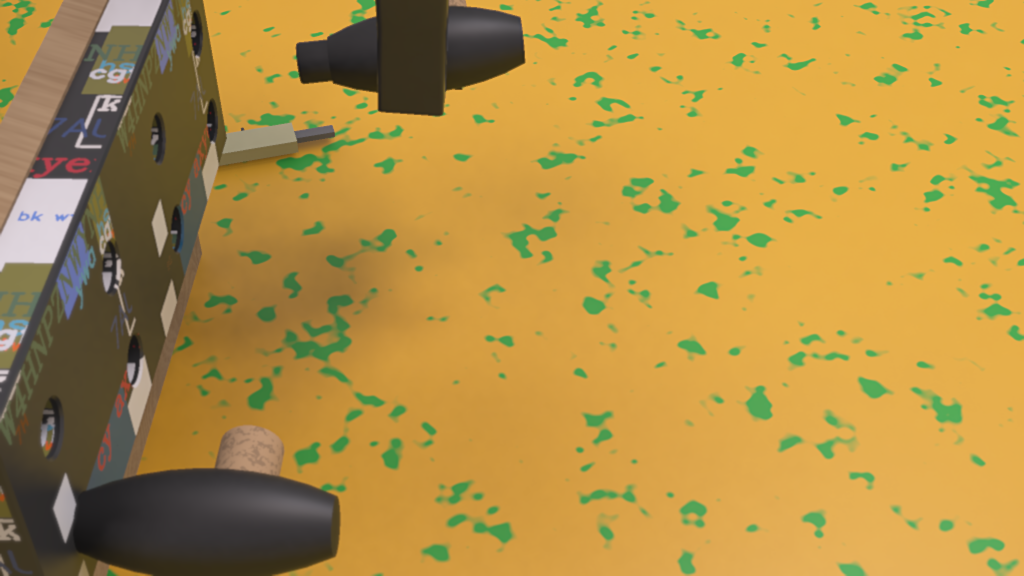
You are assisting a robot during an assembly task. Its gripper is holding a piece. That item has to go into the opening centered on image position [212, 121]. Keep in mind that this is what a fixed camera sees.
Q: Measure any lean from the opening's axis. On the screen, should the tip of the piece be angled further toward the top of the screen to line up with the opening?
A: Yes

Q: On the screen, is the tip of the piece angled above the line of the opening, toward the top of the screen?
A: No

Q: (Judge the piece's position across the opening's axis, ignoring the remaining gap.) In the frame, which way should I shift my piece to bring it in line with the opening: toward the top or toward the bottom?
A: bottom

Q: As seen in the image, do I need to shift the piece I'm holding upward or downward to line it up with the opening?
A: downward

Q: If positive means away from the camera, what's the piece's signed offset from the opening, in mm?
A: -11.5 mm

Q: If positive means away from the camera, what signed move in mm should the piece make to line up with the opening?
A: +11.5 mm

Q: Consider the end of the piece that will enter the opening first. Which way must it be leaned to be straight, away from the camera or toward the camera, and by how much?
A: Away from the camera, 4°

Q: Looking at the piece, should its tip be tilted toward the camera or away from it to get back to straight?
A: away

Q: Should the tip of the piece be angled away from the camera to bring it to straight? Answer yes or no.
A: yes
